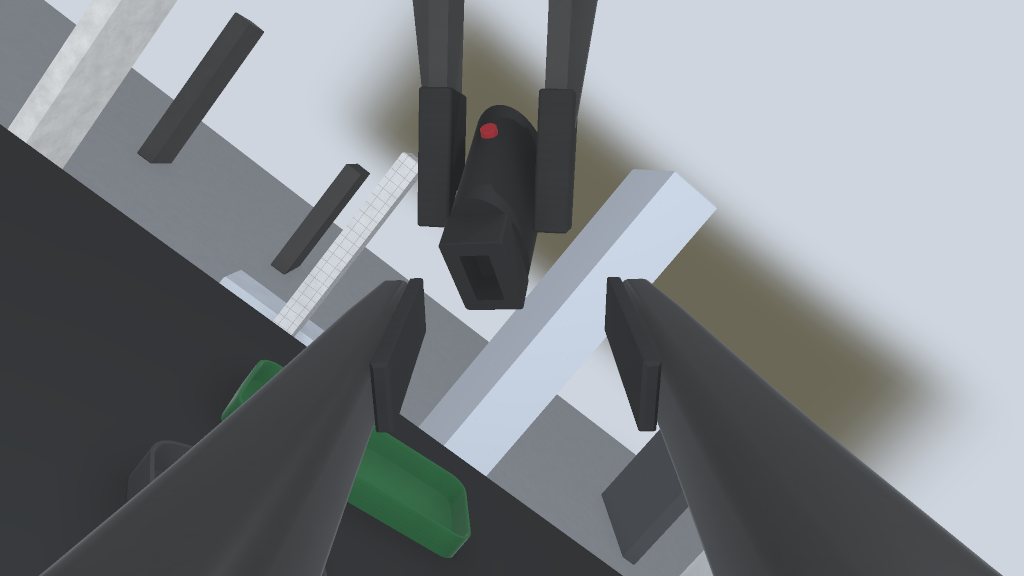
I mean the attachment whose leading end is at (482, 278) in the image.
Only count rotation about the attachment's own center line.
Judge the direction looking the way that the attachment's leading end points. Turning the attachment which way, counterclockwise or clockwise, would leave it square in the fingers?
Counterclockwise
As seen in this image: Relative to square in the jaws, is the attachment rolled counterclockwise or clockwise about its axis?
Counterclockwise
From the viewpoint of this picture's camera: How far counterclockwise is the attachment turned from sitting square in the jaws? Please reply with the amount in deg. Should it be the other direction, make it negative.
8
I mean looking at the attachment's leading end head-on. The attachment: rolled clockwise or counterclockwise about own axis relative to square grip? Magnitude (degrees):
8° counterclockwise
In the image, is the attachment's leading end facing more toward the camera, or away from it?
Toward
